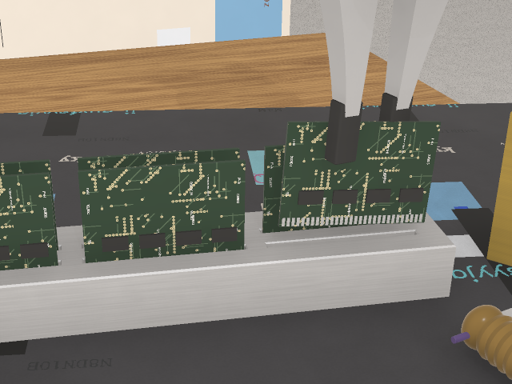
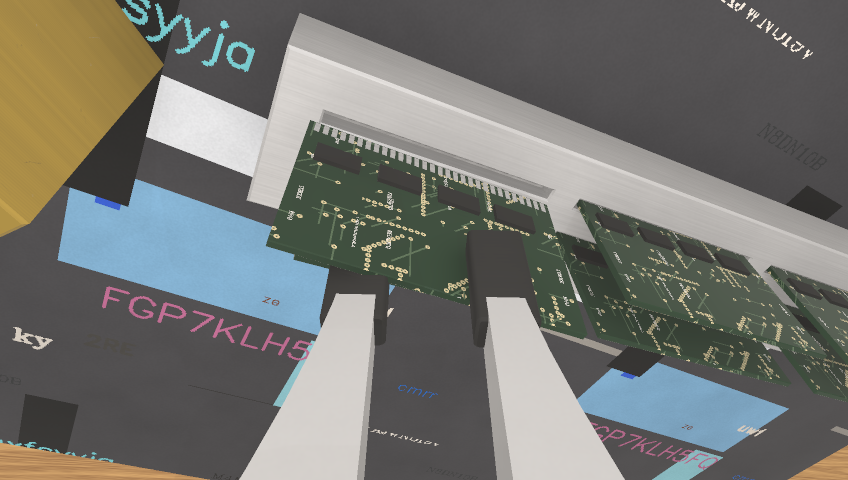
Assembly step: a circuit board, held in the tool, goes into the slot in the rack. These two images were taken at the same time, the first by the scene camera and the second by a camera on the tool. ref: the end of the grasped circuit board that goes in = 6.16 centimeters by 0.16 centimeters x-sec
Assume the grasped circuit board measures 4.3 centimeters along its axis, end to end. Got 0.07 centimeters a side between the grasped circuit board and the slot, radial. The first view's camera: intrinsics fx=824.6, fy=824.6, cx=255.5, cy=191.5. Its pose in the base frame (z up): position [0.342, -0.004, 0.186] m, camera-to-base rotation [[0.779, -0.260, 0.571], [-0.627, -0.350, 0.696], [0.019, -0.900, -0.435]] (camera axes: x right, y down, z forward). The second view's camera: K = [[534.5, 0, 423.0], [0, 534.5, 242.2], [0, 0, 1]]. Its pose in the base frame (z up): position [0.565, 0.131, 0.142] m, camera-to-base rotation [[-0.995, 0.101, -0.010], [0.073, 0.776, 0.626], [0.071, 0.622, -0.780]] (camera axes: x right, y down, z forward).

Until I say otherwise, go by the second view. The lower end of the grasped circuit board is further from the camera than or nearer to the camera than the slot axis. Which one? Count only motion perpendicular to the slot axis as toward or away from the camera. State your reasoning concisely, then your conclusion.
The second view: leading end at [434, 167], slot at [444, 159]
The first view: leading end at [352, 224], slot at [343, 238]
Let g be the gap along the axis, d the offset away from the second view's camera, and s the offset to the right in the second view
s ≈ -2.8 mm
In the second view it looks 1.3 mm out along the axis: 0.51 g + 0.86 d + 0.02 s = 1.3
In the first view it looks 5.9 mm out along the axis: 0.88 g + 0.29 d - 0.38 s = 5.9
Solving: g = 6.2 mm, d = -2.1 mm
=> Nearer

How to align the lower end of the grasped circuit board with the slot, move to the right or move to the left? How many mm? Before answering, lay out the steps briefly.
Leading end at [434, 167], slot at [444, 159]
Gap along the axis ≈ 6.2 mm
Pushed straight in, it lands at [431, 154]
Its miss has a component of 11.3 px to the left
Scale that way ≈ 3.99 px/mm
Offset = 11.3 / 3.99 = 2.8 mm
=> 2.8 mm right

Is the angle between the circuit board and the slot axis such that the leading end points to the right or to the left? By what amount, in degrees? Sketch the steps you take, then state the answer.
Leading end at [434, 167]
30 mm back along its center line: [436, 246]
If it were straight, that would be at [447, 244]
The difference has a component of 10.4 px to the left
At about 5.06 px/mm, that's 10.4 / 5.06 = 2.1 mm
Its back end leans asin(2.1 / 30) = 4° that way, so its leading end points to the right
=> 4 degrees right

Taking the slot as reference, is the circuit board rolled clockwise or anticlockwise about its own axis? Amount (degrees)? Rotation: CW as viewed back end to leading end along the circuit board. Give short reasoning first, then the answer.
Across its leading end, its midline runs from [313, 124] to [541, 205]
Matched to the slot, that would run from [314, 123] to [541, 206]
So it's rolled about 1° anticlockwise
=> 1 degree anticlockwise

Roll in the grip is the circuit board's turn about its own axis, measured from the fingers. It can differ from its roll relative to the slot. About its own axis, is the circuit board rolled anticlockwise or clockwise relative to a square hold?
Clockwise
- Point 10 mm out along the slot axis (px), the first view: [344, 216]
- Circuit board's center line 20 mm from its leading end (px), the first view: [358, 178]
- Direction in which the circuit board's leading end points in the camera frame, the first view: [-0.07, 0.92, 0.39]
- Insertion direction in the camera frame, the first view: [-0.02, 0.90, 0.44]
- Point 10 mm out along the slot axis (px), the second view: [448, 180]
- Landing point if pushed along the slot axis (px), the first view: [351, 237]
